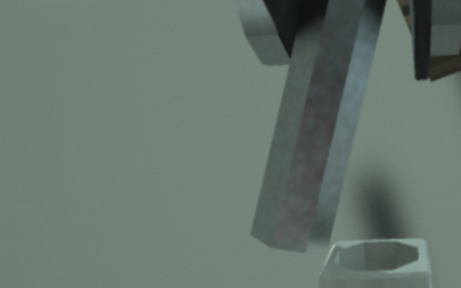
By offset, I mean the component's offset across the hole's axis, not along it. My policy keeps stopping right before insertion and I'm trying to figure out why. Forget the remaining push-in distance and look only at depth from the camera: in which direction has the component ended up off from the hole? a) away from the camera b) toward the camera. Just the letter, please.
a
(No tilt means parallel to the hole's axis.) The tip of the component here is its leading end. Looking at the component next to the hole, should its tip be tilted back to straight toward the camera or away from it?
Its tip should be tilted back toward the camera.
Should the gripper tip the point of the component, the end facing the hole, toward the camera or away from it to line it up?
Toward the camera
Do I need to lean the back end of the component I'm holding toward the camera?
No.
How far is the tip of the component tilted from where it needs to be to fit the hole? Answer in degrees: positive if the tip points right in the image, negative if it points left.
-15°
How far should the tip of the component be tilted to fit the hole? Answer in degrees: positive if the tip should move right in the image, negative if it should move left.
+15°
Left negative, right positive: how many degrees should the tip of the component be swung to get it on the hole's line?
15°
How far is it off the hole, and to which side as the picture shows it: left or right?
11.2 mm to the left
